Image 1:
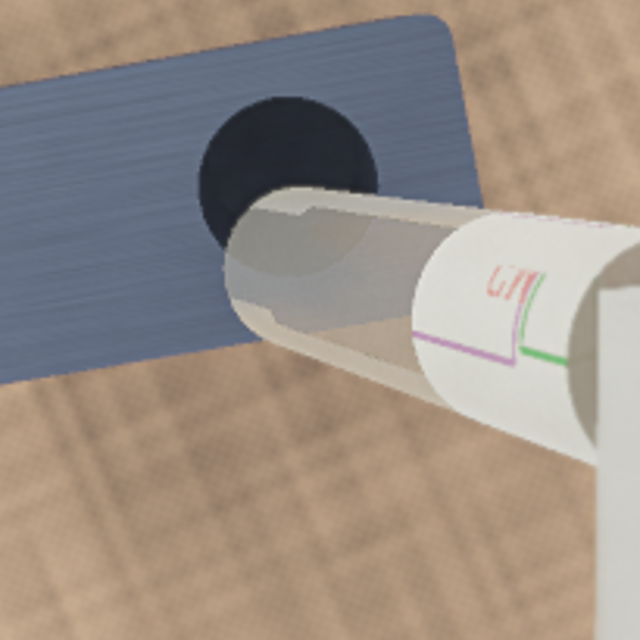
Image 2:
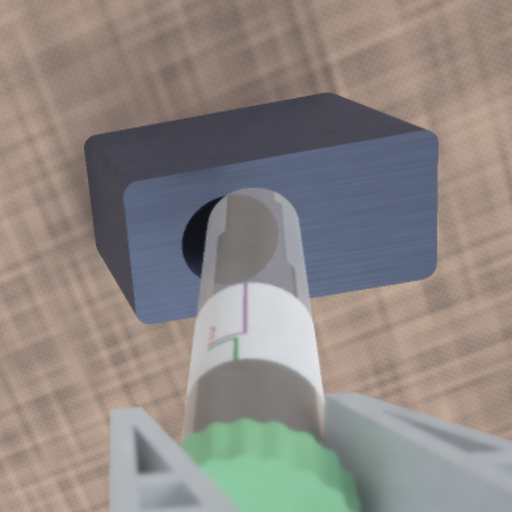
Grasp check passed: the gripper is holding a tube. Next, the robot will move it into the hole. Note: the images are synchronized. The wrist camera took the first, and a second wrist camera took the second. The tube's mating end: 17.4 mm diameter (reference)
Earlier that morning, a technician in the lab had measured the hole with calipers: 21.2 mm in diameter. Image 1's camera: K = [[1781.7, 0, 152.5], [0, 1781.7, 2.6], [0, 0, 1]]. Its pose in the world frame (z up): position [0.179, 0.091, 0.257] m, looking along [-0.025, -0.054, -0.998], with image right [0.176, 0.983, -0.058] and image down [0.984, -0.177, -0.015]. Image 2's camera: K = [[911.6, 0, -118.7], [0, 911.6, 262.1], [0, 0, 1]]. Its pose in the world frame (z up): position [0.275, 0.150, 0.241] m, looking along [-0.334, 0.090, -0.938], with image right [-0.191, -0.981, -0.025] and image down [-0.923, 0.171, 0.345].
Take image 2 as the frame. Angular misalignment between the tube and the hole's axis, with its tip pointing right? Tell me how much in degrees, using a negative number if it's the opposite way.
+19

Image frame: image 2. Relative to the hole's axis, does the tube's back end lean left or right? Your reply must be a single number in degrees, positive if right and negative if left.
-19

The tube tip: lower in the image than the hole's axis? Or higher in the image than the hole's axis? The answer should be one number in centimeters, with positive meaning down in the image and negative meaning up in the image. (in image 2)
-0.76

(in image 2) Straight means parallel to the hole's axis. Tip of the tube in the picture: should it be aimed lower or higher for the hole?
lower

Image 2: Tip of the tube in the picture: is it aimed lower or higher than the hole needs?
higher
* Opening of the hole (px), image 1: [288, 186]
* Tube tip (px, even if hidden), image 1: [296, 266]
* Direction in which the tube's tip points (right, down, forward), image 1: [-0.27, 0.06, 0.96]
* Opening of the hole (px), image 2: [230, 240]
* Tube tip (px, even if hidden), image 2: [252, 226]
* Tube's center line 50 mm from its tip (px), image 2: [253, 332]
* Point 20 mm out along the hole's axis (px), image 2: [263, 272]
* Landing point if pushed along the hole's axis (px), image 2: [231, 207]
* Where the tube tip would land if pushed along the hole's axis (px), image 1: [293, 250]
